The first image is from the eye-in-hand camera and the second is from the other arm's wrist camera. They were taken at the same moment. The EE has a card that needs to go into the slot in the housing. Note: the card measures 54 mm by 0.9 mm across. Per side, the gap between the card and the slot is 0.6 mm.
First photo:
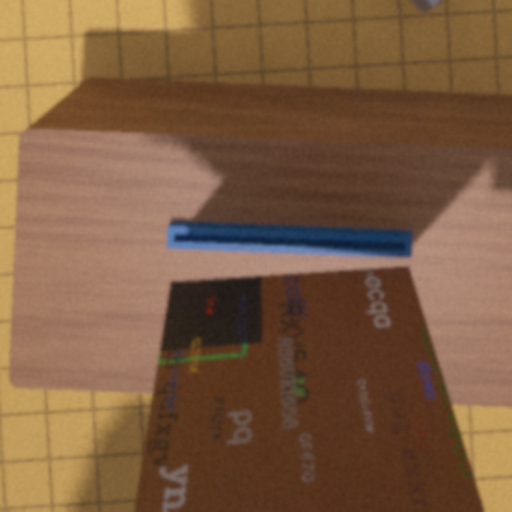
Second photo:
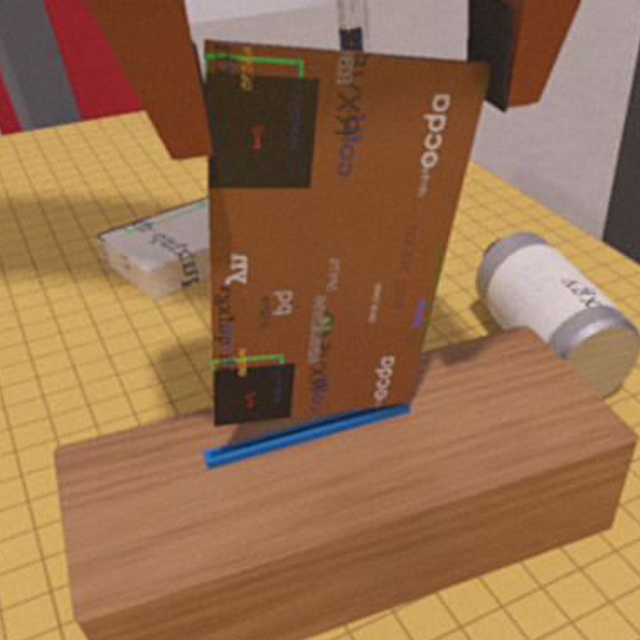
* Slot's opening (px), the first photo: (289, 242)
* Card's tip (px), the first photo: (293, 274)
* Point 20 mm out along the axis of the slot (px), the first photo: (278, 298)
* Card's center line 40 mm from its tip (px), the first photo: (306, 447)
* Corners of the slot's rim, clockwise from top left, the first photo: (175, 233), (404, 242), (403, 251), (175, 241)
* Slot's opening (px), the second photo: (309, 427)
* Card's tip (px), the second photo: (316, 413)
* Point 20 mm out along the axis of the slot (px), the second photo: (300, 367)
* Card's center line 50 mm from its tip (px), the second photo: (337, 240)
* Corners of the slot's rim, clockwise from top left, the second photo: (210, 452), (399, 400), (401, 404), (212, 457)
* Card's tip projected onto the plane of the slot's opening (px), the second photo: (319, 433)
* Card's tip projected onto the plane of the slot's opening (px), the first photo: (296, 256)
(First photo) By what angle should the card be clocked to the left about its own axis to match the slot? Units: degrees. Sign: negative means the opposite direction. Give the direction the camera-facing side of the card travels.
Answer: 1
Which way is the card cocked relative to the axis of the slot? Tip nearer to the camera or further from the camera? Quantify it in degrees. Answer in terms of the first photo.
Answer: Nearer, 5 degrees
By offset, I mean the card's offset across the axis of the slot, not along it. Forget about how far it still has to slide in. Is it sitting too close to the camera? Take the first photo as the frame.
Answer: No
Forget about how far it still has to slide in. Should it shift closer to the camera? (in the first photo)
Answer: Yes
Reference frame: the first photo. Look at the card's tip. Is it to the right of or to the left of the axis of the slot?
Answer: Right
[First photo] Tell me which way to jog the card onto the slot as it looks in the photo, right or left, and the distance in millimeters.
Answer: Left, 2.1 millimeters
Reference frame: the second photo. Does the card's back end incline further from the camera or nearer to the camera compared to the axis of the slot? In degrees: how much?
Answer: Nearer, 4 degrees
